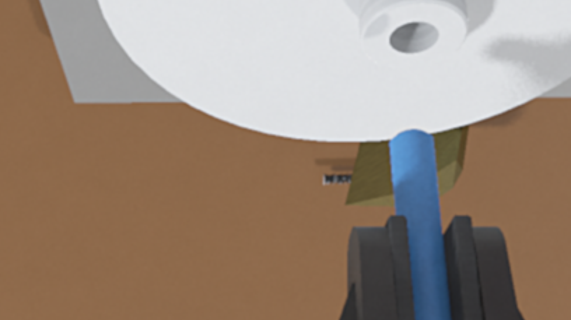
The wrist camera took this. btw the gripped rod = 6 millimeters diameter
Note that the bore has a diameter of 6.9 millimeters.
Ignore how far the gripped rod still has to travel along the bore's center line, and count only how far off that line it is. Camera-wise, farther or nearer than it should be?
Farther
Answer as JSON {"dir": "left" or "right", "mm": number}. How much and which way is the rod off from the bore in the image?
{"dir": "left", "mm": 1.4}
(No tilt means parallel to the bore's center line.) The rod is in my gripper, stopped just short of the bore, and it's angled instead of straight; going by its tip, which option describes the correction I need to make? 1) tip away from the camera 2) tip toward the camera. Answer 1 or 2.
1
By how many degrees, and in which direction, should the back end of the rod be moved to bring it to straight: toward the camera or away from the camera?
3°, toward the camera
